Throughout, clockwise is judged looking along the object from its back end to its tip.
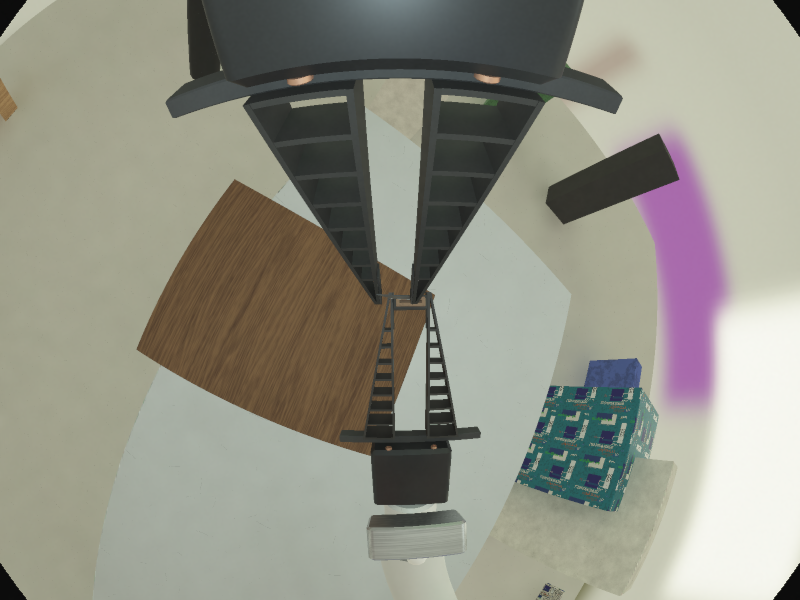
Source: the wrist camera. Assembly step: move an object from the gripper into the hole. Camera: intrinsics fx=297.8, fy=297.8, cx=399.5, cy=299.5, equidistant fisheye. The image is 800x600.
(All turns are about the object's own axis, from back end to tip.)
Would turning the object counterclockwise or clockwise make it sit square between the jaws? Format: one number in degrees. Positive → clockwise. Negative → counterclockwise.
-4.1
